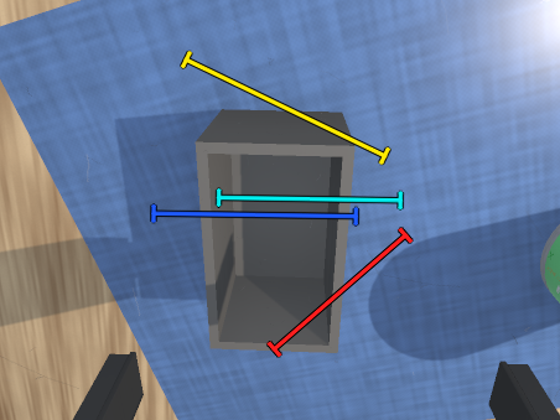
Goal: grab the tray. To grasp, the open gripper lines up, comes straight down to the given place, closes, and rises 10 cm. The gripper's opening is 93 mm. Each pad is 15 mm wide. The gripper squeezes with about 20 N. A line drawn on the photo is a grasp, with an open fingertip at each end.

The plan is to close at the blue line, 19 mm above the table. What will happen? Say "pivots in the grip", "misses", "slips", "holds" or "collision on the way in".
holds
